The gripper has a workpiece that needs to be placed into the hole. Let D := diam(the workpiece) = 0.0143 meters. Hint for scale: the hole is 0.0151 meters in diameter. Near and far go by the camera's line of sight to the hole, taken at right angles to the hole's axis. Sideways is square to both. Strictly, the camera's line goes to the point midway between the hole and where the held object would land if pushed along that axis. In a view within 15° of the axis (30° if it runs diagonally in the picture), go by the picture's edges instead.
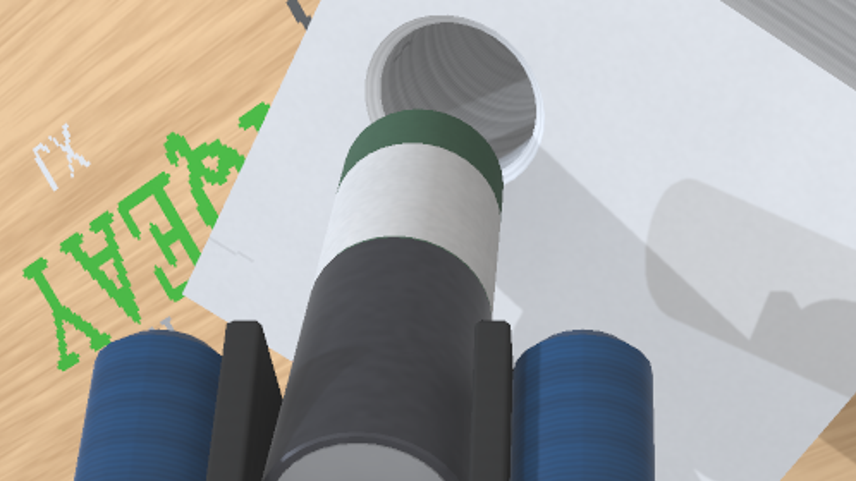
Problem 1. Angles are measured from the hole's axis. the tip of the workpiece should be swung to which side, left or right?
right

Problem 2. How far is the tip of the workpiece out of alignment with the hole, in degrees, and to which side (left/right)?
12 degrees, left

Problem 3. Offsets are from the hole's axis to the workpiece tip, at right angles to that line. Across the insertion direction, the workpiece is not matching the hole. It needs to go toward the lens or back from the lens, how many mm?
Toward the lens, 3 mm.

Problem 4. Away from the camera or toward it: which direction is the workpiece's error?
Away from the camera.

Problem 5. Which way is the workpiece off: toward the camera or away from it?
Away from the camera, 3 mm.
